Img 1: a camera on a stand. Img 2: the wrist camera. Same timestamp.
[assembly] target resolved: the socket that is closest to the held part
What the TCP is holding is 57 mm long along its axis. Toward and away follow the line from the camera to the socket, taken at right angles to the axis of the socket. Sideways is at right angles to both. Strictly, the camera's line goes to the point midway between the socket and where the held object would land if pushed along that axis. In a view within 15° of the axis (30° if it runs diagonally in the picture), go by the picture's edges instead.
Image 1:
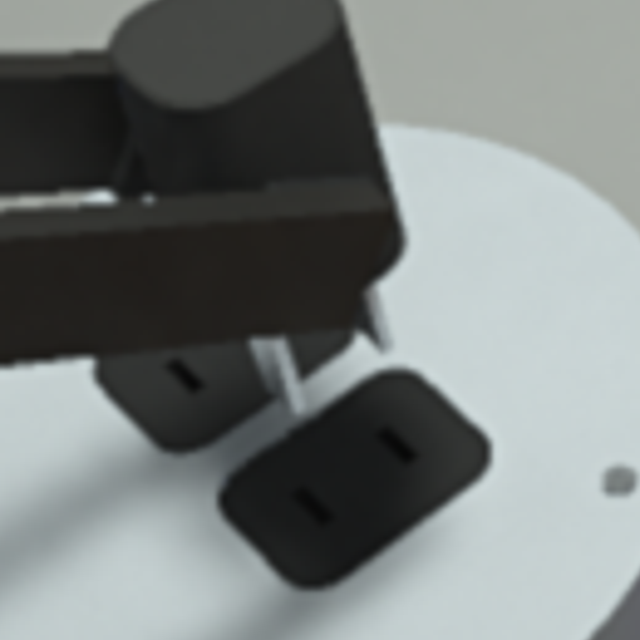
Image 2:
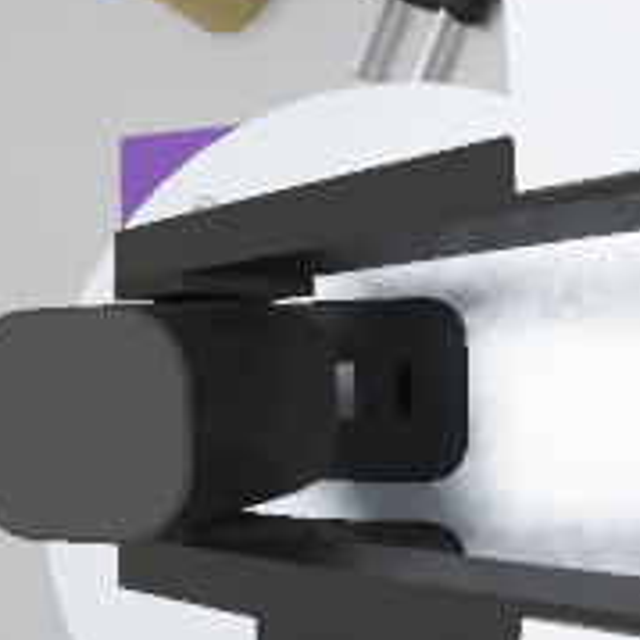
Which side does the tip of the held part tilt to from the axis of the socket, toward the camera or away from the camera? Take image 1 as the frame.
Toward
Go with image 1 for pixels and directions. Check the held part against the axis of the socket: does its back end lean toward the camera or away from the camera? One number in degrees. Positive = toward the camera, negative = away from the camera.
-4
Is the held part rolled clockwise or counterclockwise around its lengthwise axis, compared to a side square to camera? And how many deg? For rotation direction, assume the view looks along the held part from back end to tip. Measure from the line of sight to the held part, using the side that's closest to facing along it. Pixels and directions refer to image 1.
21 deg counterclockwise
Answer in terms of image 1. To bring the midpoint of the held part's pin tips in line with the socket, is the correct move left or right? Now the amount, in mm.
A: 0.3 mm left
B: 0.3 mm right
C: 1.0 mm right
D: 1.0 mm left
D
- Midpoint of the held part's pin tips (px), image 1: [331, 369]
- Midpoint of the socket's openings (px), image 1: [355, 475]
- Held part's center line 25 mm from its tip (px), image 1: [287, 225]
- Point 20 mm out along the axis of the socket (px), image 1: [324, 376]
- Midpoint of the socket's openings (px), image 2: [359, 390]
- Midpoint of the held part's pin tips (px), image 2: [301, 389]
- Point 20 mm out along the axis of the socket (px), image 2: [310, 389]
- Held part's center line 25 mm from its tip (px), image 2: [217, 402]
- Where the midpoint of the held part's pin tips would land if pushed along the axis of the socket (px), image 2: [351, 390]
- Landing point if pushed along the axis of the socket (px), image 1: [362, 469]
